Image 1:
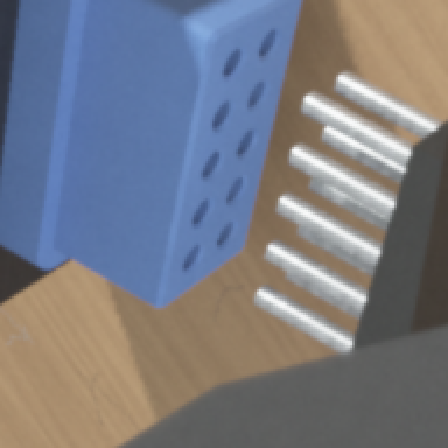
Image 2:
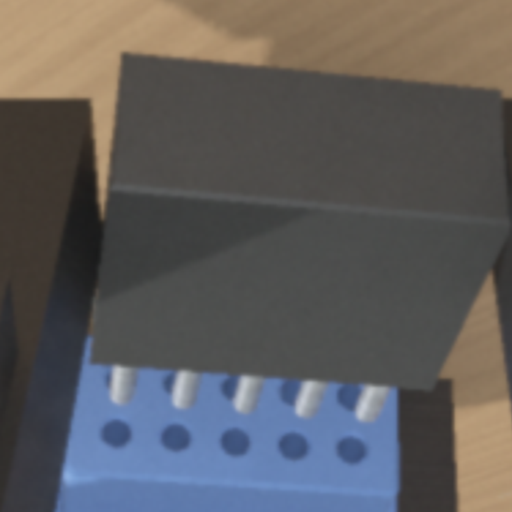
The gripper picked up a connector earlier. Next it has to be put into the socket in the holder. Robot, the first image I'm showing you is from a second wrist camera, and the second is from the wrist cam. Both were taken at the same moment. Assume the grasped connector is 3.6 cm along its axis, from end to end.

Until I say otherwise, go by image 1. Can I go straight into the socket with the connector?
Yes. It's lined up and straight, so guide it straight in.

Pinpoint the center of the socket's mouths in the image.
(230, 154)

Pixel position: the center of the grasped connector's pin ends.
(300, 191)

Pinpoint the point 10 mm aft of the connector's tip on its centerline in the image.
(399, 245)

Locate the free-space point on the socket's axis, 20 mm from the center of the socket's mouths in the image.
(428, 263)

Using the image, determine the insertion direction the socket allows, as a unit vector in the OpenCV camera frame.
[-0.87, -0.47, 0.15]

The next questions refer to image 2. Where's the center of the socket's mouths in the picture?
(236, 412)

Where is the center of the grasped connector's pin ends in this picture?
(246, 374)

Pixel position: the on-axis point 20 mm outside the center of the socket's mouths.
(267, 302)

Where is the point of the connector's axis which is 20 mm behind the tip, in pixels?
(281, 254)

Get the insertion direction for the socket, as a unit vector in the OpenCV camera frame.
[-0.16, 0.57, 0.81]

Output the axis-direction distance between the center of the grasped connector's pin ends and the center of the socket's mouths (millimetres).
7 mm

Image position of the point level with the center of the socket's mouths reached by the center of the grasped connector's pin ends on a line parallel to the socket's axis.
(236, 410)

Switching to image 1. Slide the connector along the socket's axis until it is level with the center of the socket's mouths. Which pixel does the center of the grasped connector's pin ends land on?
(232, 153)

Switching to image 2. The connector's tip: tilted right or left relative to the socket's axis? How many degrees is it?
0 degrees
